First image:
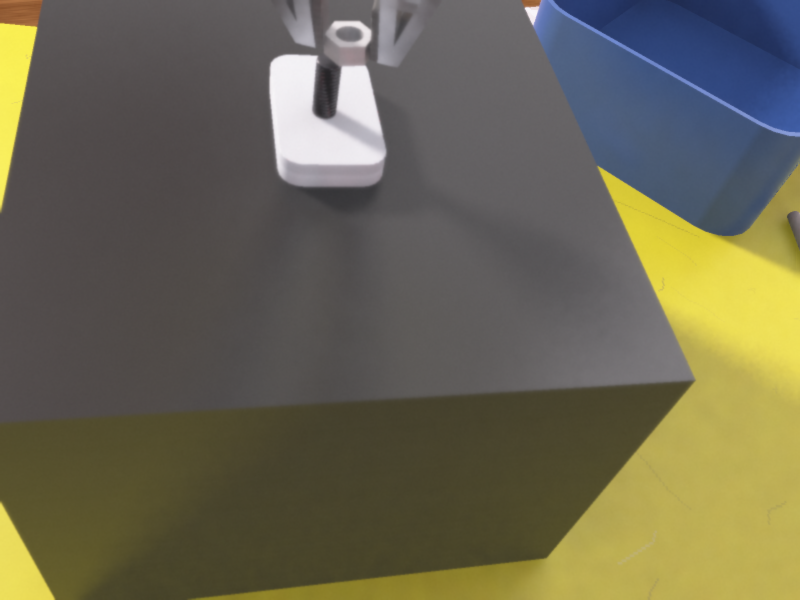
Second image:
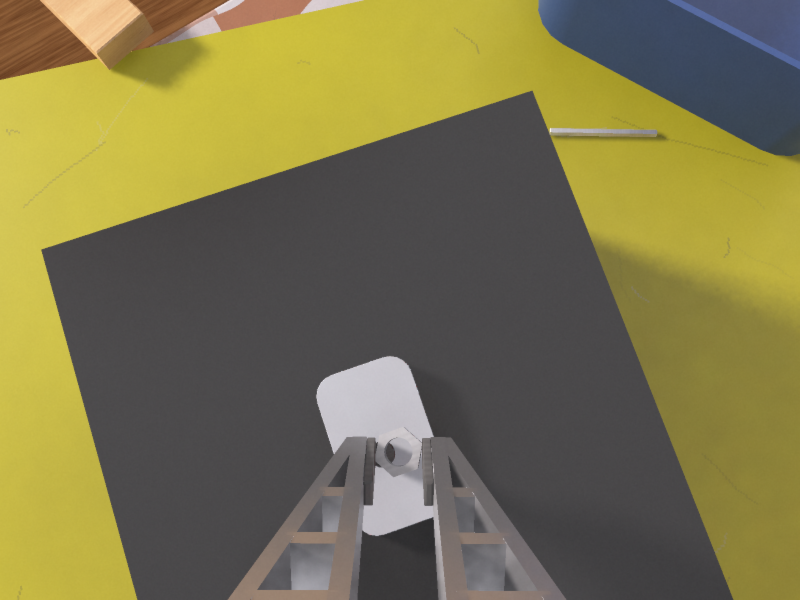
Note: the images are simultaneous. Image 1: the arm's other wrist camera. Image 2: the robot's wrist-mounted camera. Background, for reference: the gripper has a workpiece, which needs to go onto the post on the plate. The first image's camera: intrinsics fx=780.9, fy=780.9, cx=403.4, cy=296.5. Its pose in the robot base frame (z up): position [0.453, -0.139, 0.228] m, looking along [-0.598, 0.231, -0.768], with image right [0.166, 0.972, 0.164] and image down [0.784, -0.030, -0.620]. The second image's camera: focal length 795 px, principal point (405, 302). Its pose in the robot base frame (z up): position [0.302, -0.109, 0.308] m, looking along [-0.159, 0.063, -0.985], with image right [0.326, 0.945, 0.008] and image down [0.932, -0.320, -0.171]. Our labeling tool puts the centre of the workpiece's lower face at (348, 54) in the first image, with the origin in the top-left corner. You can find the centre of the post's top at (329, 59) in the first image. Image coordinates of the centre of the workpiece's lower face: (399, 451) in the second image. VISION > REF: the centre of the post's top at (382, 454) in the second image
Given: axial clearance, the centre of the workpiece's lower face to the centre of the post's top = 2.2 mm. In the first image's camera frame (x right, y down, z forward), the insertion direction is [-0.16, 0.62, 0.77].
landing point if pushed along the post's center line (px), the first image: (347, 62)
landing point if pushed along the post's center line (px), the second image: (399, 451)

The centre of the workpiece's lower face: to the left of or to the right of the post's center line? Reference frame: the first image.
right
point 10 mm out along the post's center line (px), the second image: (381, 455)
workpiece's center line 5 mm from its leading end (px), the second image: (398, 451)
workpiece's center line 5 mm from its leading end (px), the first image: (349, 34)
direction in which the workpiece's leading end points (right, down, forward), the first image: [-0.10, 0.63, 0.77]

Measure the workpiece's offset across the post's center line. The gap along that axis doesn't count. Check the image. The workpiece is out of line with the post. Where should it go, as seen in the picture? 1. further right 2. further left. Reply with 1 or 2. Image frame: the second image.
2

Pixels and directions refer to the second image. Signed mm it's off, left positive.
-4.1 mm

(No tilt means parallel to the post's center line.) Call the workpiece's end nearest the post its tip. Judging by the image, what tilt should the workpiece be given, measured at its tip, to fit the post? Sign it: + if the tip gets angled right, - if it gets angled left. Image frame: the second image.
-4°
